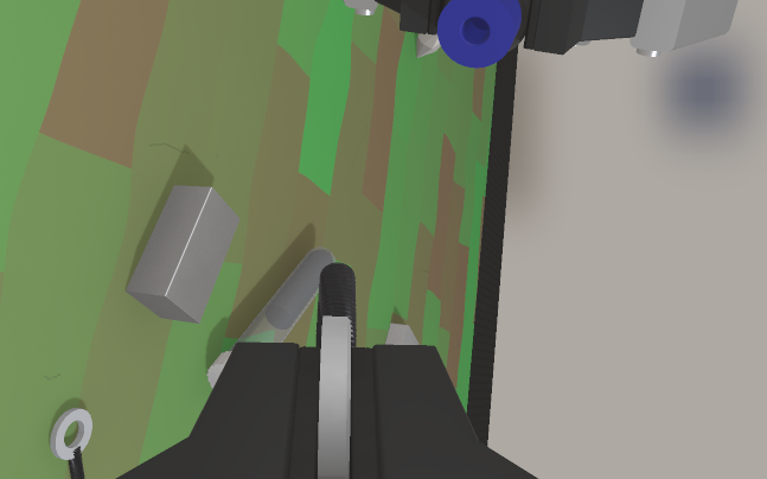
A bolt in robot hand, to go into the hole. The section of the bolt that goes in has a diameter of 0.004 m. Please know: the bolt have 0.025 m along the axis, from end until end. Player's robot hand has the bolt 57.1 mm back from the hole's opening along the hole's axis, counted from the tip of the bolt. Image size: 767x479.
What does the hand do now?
Swing the bolt's rear end 20° left, pivoting on its tip. Shift the bolt 4 mm right and 13 mm up in the image. Then push it straight in.
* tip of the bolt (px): [337, 276]
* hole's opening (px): [474, 31]
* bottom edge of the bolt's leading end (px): [337, 291]
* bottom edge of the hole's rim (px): [473, 44]
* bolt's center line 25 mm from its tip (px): [333, 471]
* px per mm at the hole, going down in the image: 5.7
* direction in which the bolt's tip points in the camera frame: [0.00, -0.43, 0.90]
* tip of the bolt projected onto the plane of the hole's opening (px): [448, 96]
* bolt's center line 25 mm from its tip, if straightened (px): [226, 456]
